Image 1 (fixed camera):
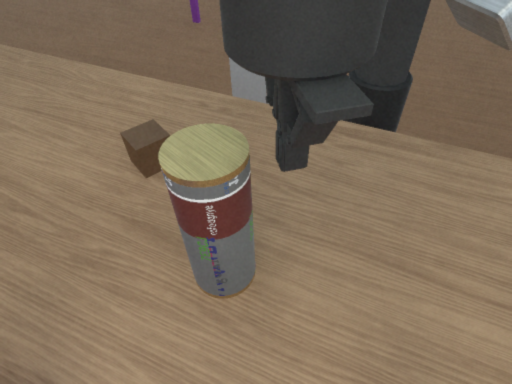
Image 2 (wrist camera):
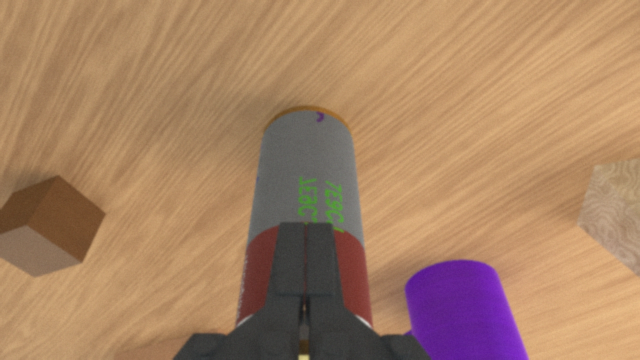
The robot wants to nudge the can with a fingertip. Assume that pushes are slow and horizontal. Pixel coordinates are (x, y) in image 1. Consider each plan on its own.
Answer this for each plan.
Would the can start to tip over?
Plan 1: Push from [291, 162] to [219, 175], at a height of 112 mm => Yes
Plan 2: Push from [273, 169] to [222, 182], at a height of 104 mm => Yes
